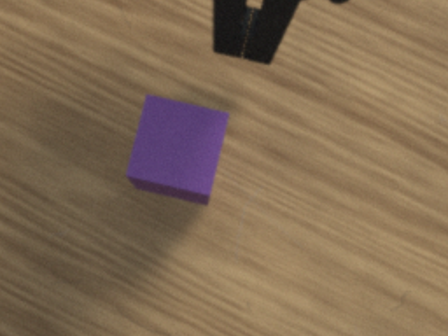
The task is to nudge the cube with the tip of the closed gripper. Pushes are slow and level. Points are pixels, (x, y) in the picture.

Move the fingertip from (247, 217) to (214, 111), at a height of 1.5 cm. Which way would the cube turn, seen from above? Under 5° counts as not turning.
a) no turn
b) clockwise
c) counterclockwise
c

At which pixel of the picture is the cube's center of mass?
(179, 153)

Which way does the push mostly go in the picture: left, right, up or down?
up
